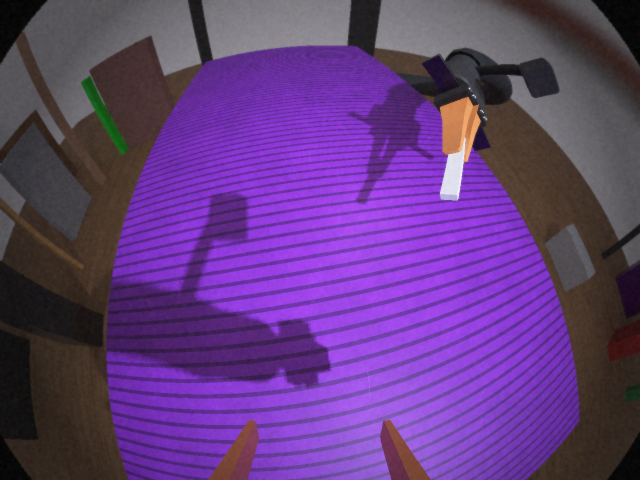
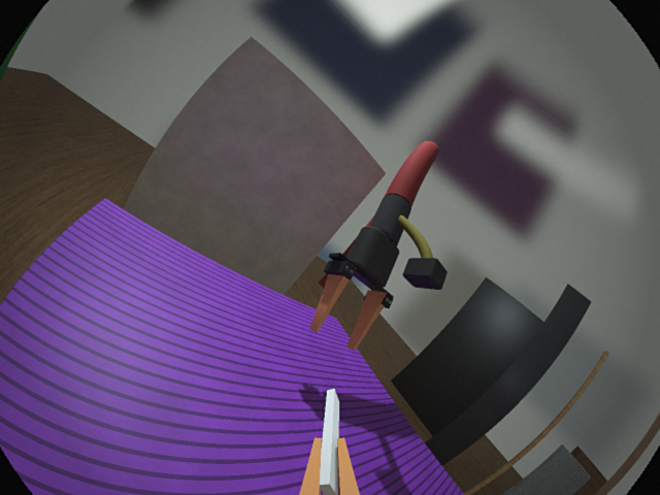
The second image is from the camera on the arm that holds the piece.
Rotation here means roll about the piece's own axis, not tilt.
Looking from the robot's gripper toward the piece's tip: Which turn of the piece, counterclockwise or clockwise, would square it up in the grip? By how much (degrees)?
clockwise, 16.5°
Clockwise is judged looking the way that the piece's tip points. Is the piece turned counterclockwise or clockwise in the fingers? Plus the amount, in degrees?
counterclockwise, 16.5°
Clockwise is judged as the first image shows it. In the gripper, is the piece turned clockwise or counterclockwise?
clockwise
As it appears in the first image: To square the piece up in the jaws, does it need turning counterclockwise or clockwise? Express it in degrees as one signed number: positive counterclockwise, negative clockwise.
16.5
